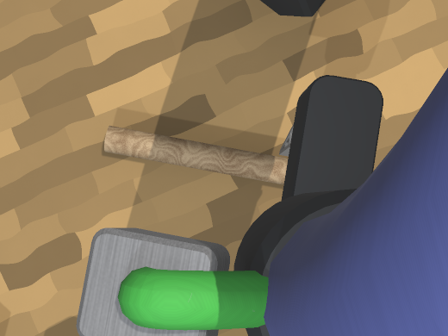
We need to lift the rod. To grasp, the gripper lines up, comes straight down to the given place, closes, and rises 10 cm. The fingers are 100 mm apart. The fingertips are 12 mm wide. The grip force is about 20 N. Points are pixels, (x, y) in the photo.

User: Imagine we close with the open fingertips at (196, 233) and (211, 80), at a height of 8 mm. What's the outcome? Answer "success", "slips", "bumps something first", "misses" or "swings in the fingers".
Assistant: success
